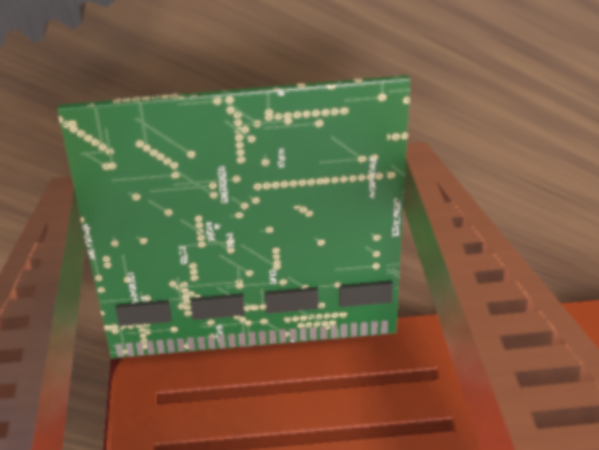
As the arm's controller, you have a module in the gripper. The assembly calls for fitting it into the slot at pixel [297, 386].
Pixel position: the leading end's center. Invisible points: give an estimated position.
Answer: (253, 342)

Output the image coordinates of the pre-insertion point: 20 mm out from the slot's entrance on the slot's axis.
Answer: (294, 318)

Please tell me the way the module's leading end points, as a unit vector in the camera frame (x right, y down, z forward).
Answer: [0.07, 0.84, 0.54]

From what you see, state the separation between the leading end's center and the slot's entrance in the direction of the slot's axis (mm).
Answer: 11.5 mm

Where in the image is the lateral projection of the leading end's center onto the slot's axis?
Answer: (295, 348)

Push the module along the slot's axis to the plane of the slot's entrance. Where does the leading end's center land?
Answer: (256, 380)

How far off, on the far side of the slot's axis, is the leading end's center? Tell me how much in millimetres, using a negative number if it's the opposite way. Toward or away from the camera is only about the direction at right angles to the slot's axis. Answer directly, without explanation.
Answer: 1.8

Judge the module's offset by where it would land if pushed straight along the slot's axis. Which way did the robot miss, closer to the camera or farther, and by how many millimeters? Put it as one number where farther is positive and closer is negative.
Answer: +1.8 mm

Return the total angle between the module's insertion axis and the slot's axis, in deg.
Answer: 0.0 deg
